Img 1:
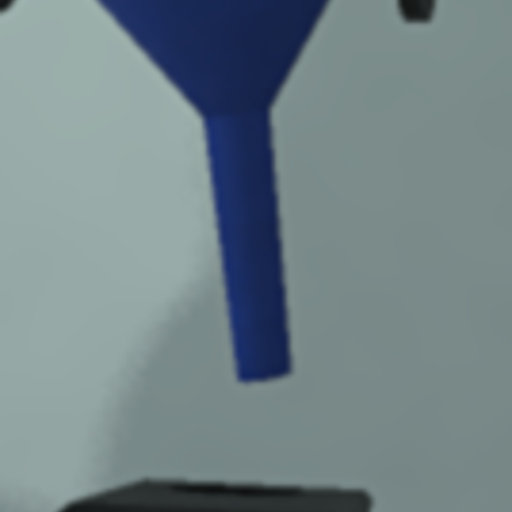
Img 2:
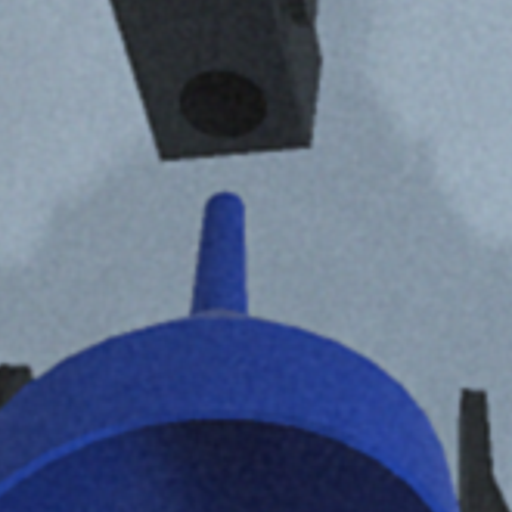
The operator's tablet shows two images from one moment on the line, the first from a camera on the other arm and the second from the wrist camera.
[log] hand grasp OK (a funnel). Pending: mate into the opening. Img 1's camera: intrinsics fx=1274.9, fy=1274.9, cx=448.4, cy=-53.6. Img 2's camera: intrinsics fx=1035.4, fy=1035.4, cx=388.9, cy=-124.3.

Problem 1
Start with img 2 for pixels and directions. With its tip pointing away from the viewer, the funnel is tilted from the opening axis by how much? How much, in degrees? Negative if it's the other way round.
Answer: 15
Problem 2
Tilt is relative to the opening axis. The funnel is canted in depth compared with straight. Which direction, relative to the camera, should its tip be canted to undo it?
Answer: Toward the camera
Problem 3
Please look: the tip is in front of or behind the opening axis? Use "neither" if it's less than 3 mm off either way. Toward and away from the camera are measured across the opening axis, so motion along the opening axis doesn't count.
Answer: behind
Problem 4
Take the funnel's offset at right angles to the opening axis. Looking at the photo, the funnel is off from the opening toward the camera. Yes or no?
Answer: No
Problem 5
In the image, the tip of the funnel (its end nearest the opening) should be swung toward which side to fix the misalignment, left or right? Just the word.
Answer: right
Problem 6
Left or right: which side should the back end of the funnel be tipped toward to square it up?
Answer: Left
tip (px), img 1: (264, 375)
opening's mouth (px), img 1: (238, 490)
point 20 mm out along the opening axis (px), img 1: (261, 253)
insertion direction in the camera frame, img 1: [-0.05, 0.94, -0.33]
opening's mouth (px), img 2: (222, 104)
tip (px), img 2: (224, 209)
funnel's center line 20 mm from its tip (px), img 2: (219, 305)
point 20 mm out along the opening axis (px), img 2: (195, 215)
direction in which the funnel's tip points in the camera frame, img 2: [-0.13, -0.24, 0.96]
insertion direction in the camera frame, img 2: [0.02, -0.46, 0.89]
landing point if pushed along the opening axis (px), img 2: (235, 158)
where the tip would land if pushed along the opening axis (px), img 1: (255, 483)
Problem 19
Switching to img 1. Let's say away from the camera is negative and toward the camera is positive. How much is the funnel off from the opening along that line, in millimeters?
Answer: -9.6 mm
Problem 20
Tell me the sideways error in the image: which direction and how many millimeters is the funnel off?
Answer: Right, 1.4 mm
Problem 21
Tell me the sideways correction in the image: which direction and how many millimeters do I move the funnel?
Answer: Left, 1.4 mm
